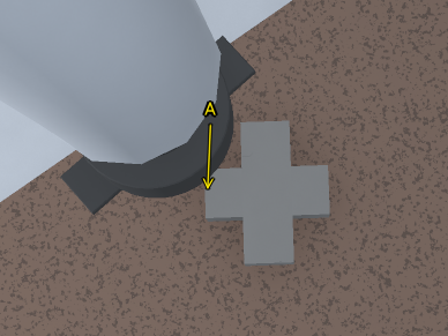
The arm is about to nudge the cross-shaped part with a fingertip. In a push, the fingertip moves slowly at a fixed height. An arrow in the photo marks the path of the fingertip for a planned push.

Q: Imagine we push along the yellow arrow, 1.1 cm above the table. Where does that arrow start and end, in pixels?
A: From [210, 124] to [207, 187]

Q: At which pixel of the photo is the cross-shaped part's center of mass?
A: [267, 193]

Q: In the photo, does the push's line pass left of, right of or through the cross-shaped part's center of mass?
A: Left of it

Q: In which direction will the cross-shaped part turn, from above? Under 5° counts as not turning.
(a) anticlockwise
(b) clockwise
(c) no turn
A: a
